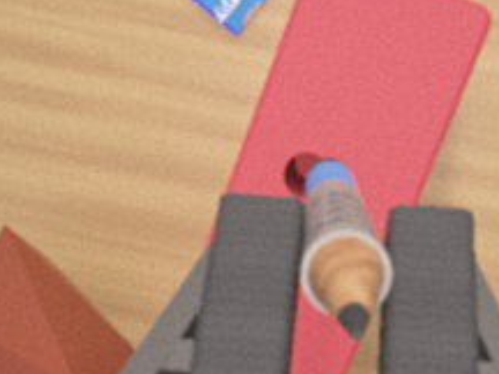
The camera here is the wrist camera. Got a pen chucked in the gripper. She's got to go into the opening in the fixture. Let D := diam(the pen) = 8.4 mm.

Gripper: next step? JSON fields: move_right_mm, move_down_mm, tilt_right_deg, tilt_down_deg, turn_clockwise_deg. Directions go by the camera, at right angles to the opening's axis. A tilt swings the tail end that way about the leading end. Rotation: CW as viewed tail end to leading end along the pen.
{"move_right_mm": -4.3, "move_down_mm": -0.4, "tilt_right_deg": -3, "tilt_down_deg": 0, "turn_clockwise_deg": 0}
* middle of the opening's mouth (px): (306, 175)
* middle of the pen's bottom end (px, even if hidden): (329, 178)
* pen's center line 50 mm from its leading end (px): (336, 221)
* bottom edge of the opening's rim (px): (306, 199)
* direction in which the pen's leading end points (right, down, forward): [-0.01, -0.19, 0.98]
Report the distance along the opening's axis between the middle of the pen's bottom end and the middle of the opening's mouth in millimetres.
Unclear when looking along the axis: roughly 0 to 12 mm. A look from the side would help.
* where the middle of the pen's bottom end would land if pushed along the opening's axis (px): (329, 178)
